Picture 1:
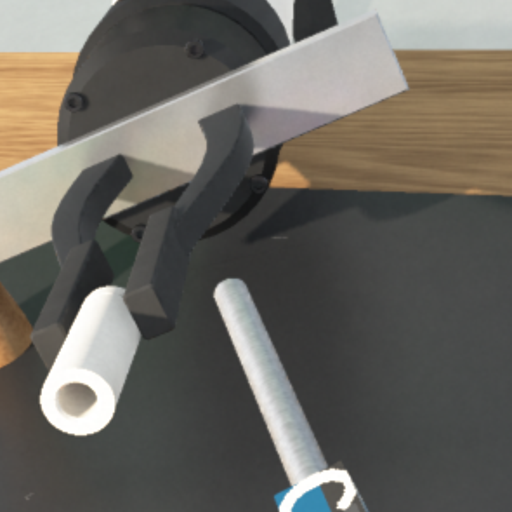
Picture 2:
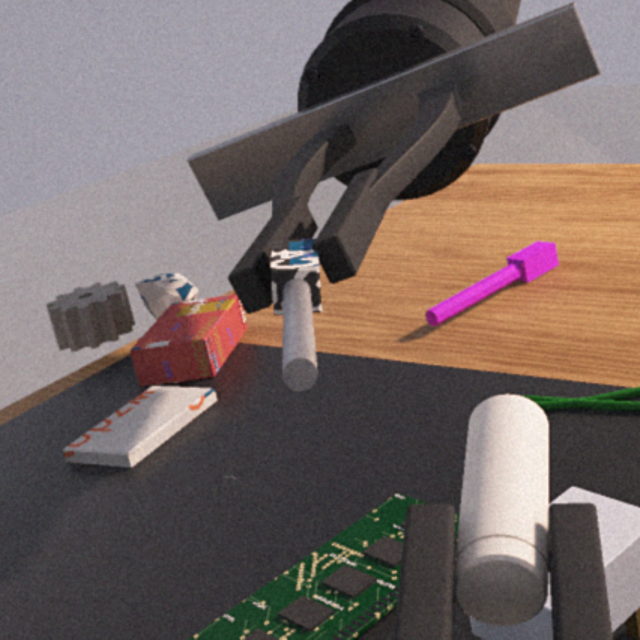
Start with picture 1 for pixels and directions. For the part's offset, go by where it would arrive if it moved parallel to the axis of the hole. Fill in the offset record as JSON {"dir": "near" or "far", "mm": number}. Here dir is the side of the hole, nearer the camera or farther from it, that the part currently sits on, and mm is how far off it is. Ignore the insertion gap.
{"dir": "near", "mm": 26}
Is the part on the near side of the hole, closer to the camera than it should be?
Yes
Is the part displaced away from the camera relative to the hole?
No
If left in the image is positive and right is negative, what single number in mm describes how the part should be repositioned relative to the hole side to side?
+17 mm
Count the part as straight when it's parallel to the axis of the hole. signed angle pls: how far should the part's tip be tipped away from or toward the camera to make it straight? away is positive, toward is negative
+3°
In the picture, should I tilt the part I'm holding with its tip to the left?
No
